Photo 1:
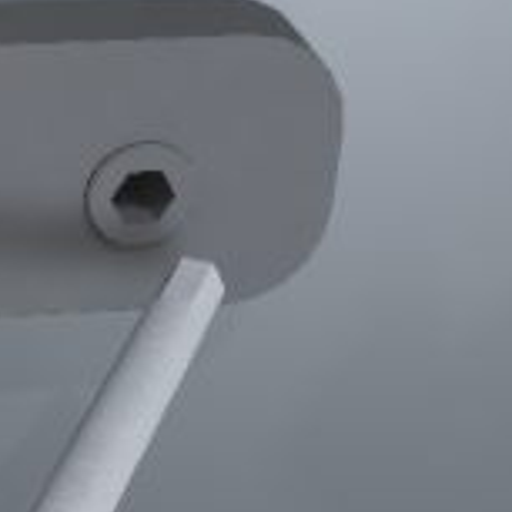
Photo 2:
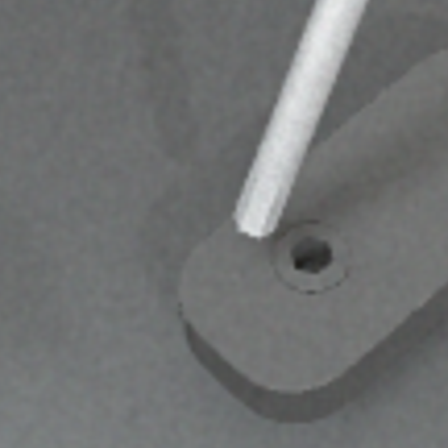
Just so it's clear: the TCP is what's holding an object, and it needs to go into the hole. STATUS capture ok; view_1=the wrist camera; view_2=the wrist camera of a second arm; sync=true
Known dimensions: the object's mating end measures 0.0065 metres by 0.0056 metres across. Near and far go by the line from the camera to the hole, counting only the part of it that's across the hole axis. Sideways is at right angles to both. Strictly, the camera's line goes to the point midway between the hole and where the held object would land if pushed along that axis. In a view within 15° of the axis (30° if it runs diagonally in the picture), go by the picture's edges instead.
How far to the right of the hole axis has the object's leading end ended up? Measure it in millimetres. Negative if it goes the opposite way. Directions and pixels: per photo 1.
+0.5

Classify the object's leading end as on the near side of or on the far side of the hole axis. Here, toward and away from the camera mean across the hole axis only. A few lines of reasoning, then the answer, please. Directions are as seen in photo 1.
Photo 1: leading end at (195, 282), hole at (143, 197)
Photo 2: leading end at (252, 225), hole at (311, 255)
Let g be the gap along the axis, d the offset away from photo 1's camera, and s the offset to the right in photo 1
s ≈ 0.5 mm
In photo 1 it looks 10.6 mm out along the axis: 0.52 g + 0.86 d = 10.6
In photo 2 it looks -8.7 mm across the axis (right is positive): -0.94 d - 0.34 s = -8.7
Solving: g = 5.4 mm, d = 9.1 mm
Answer: far side

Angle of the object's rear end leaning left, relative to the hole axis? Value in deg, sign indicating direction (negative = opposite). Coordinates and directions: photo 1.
+25

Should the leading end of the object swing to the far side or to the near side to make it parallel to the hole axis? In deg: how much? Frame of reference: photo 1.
near side, 16 deg
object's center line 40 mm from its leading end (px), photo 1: (93, 472)
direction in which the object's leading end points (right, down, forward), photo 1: [0.39, -0.46, 0.80]
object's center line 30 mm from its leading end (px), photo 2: (316, 64)
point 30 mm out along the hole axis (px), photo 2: (303, 143)
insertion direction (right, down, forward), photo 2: [0.00, 0.33, 0.94]
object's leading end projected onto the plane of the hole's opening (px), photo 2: (255, 244)
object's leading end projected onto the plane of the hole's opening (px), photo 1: (182, 257)

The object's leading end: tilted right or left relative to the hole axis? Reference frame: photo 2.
left

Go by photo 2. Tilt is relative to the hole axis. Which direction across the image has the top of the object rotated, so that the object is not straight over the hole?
Right
